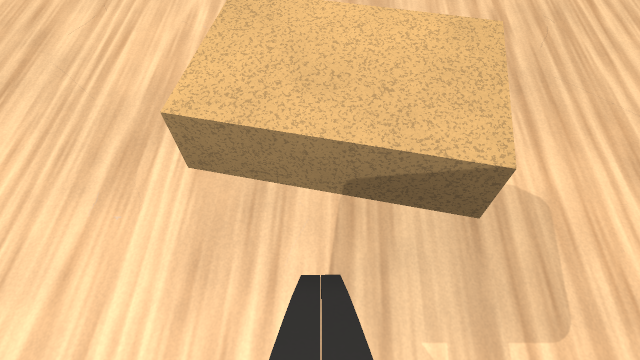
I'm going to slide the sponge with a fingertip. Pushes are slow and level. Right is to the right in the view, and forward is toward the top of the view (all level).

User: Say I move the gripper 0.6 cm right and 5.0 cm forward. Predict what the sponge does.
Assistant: It slides along with almost no turn.
